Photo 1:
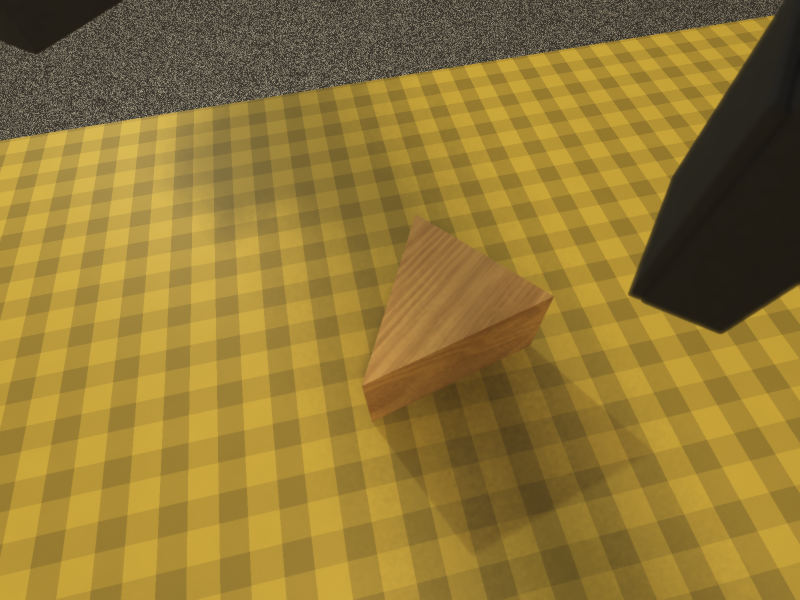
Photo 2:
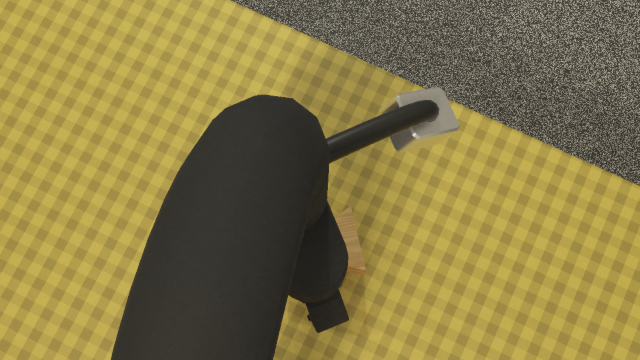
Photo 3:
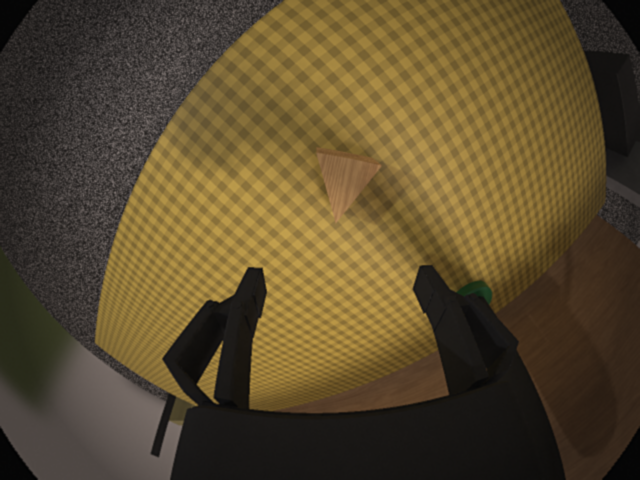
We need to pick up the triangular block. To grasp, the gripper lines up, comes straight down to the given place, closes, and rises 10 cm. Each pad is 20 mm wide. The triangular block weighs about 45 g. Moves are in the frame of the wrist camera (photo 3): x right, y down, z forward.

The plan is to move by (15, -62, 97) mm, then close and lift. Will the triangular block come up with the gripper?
Yes

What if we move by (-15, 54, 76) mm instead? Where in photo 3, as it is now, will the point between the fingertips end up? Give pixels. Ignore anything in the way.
(318, 320)

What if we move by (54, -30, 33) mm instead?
(406, 233)

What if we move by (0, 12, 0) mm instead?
(342, 298)

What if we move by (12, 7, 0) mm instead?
(362, 291)
